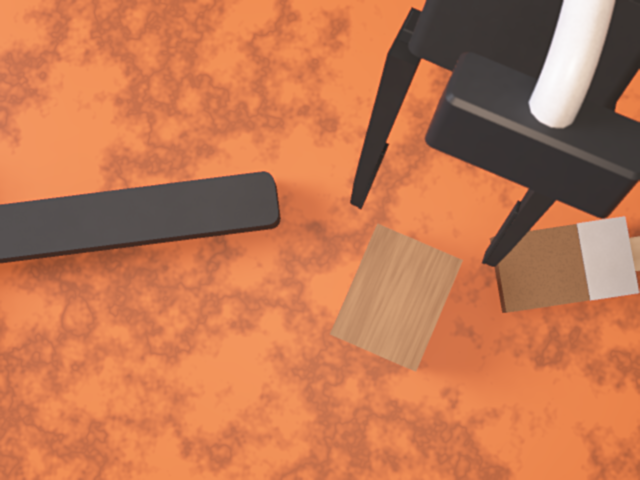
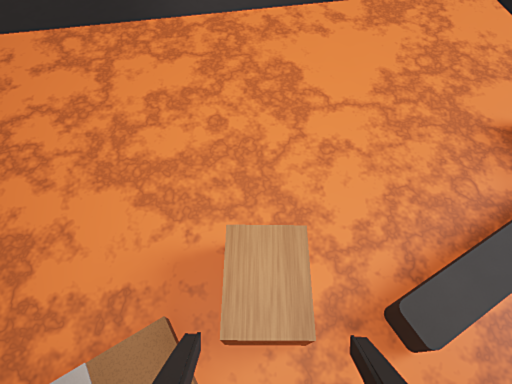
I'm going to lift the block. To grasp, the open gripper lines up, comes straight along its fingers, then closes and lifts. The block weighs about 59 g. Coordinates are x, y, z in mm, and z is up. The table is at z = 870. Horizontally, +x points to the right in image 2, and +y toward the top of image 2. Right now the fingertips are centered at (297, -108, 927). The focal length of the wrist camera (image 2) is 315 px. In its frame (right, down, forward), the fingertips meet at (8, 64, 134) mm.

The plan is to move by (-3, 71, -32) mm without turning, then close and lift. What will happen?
It's held firmly, and lifts cleanly.

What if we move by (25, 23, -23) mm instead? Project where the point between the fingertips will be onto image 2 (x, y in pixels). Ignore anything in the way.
(318, 298)

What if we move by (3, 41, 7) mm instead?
(279, 246)

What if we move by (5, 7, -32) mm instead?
(279, 333)

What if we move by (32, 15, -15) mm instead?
(337, 311)
